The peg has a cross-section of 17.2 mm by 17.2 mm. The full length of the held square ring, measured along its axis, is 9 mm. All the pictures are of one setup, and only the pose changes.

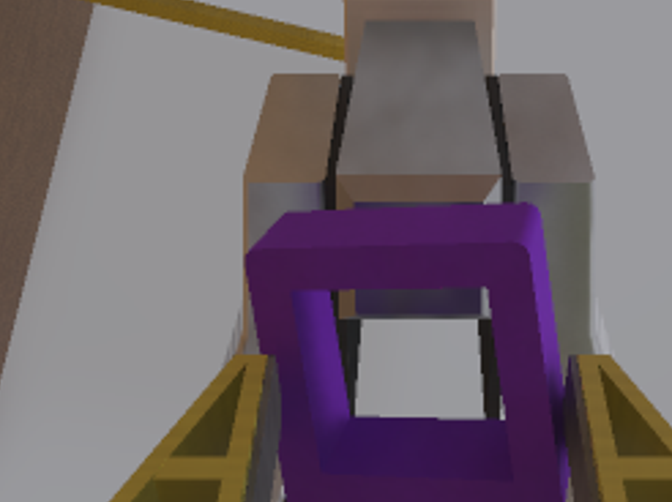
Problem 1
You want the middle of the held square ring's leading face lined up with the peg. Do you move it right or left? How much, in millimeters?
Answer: Left, 0.5 mm
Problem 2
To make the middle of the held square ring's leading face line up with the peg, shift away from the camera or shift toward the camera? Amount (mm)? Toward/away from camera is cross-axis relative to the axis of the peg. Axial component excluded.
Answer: Toward, 4.7 mm
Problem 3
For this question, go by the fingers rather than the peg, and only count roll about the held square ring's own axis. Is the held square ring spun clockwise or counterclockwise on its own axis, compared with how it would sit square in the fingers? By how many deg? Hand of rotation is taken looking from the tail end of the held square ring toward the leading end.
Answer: Counterclockwise, 8°
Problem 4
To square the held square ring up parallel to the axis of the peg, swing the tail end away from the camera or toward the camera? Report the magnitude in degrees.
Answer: Away, 5°

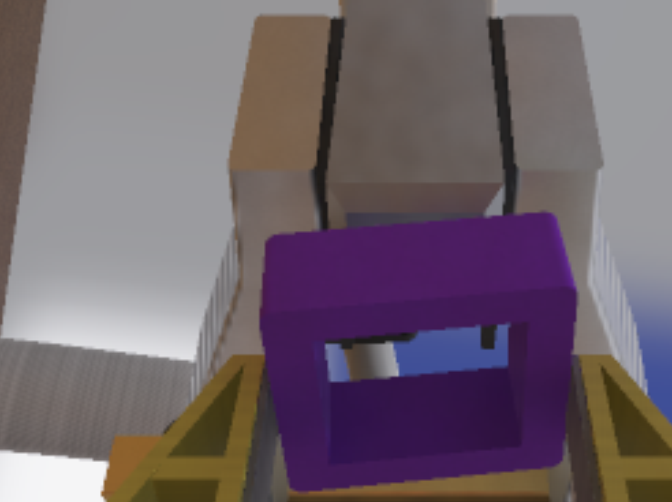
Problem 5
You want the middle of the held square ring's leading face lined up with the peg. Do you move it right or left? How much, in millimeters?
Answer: Left, 0.1 mm
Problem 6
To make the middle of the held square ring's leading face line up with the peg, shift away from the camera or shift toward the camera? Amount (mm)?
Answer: Toward, 3.7 mm
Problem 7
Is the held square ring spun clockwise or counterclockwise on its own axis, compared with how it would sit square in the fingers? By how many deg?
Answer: Counterclockwise, 2°
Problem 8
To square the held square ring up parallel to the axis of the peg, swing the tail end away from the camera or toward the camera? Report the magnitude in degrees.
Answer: Away, 1°
